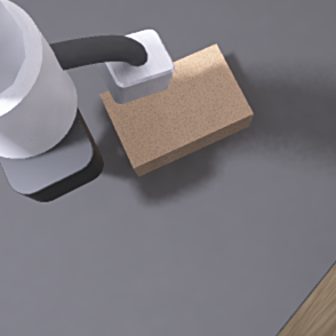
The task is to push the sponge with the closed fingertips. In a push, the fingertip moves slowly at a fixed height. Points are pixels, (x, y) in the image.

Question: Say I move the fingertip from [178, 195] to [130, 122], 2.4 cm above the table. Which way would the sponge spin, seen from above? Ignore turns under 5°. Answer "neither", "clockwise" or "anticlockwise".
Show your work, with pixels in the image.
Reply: In the image, it goes mostly up.
The center of mass is at [177, 110]. Projected to the push's height, it's at [176, 106].
The push's line passes left of the center of mass.
Pushing up, left of the center of mass, turns it clockwise.
Answer: clockwise
